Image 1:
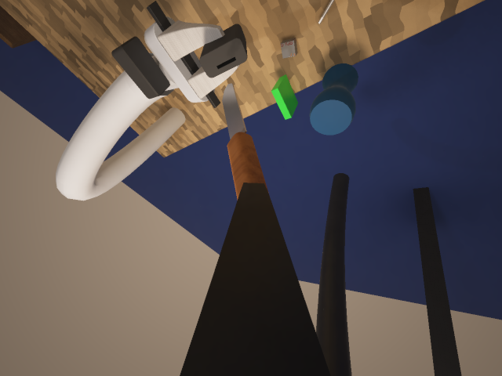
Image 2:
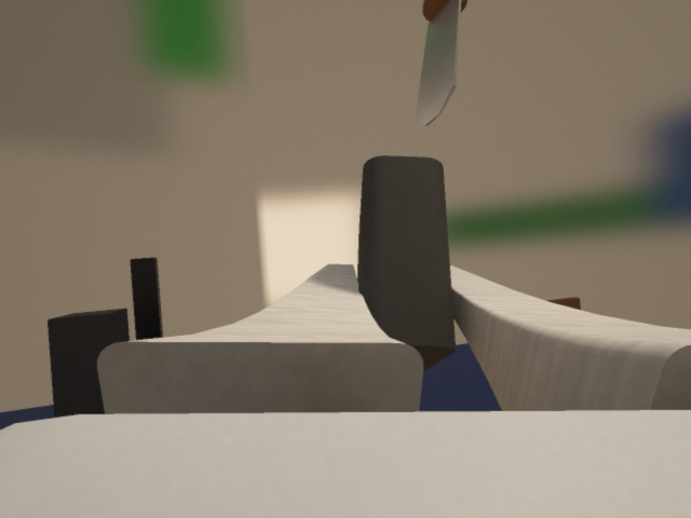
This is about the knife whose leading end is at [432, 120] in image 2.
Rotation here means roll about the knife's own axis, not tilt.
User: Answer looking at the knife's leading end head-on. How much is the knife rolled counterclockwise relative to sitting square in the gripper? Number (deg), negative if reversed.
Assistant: 31
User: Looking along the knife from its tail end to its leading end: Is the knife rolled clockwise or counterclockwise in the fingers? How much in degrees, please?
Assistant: clockwise, 31 degrees
